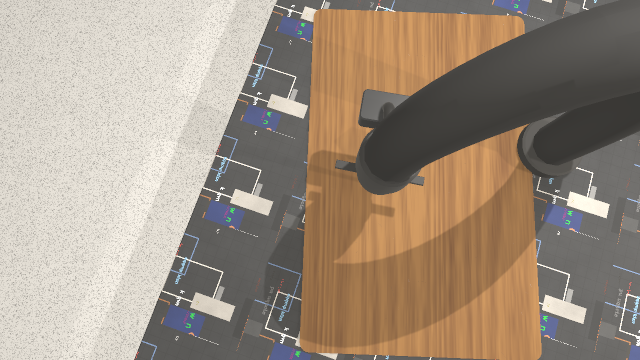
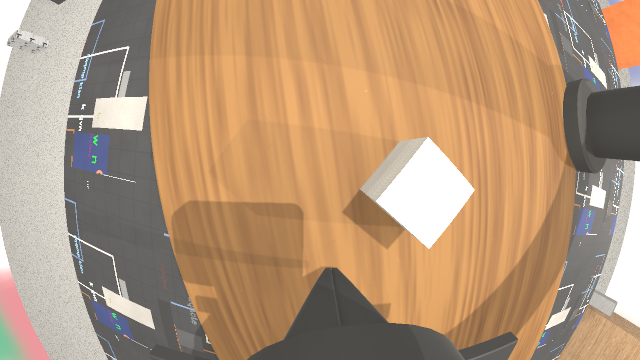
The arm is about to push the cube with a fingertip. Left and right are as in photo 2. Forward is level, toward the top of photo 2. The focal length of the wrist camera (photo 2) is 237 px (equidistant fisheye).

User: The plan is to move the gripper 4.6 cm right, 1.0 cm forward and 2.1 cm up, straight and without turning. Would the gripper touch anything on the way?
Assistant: No.

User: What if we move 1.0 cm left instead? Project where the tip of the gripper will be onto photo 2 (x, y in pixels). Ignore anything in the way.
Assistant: (312, 270)
